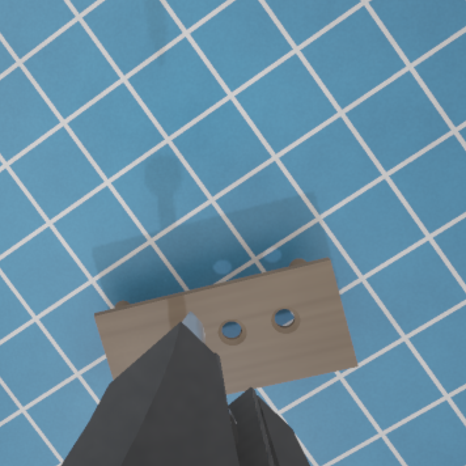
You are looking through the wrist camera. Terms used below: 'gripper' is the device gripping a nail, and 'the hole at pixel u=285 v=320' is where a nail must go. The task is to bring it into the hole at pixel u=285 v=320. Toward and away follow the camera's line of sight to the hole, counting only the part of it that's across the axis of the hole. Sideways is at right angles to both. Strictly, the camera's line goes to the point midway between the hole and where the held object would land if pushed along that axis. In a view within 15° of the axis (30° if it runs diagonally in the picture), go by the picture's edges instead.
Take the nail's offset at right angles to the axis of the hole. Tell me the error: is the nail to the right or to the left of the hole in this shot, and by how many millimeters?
To the left, 18.4 millimeters

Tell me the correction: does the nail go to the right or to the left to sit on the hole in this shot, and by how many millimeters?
To the right, 18.4 millimeters

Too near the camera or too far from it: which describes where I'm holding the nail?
Too near the camera.
